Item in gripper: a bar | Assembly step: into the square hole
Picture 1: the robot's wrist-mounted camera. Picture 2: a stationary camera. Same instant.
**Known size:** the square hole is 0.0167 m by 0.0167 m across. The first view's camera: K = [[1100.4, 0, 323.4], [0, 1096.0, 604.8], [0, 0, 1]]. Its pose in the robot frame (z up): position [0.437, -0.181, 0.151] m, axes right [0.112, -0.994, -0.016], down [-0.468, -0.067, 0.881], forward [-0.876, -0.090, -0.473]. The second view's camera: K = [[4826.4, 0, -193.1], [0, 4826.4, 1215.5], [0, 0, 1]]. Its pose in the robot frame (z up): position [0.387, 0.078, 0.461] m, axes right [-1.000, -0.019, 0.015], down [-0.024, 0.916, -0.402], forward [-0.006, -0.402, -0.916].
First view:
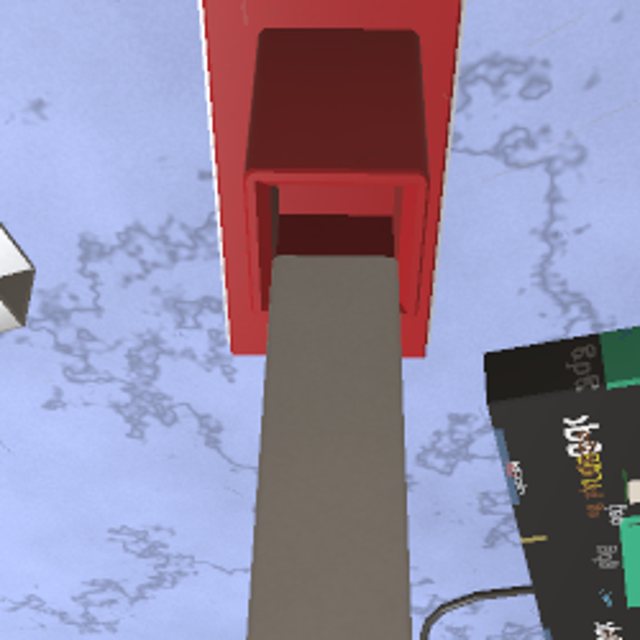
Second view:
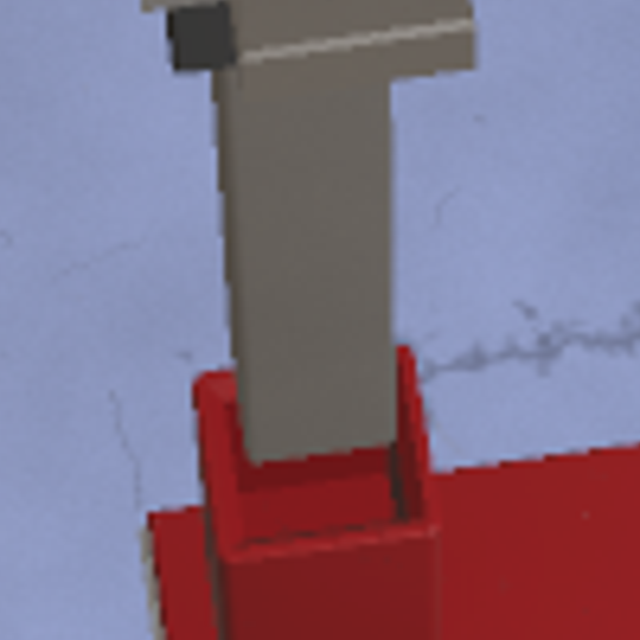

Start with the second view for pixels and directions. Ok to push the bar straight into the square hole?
Yes. It's lined up and straight, so slide it straight in.
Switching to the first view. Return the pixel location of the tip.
x=334, y=307
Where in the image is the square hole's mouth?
x=335, y=250
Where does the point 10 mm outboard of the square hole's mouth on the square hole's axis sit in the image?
x=334, y=300
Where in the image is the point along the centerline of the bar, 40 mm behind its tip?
x=330, y=559
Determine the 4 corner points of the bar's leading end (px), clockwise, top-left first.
x=272, y=255, x=398, y=257, x=391, y=354, x=275, y=352
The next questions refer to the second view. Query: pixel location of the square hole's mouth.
x=315, y=450
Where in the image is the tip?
x=312, y=389
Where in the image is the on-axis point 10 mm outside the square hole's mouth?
x=313, y=397
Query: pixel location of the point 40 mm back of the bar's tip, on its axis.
x=302, y=154
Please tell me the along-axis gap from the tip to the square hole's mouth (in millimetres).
11.3 mm
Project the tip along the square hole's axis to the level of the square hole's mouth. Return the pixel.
x=315, y=450
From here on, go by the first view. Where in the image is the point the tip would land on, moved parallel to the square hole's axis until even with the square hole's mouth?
x=335, y=250
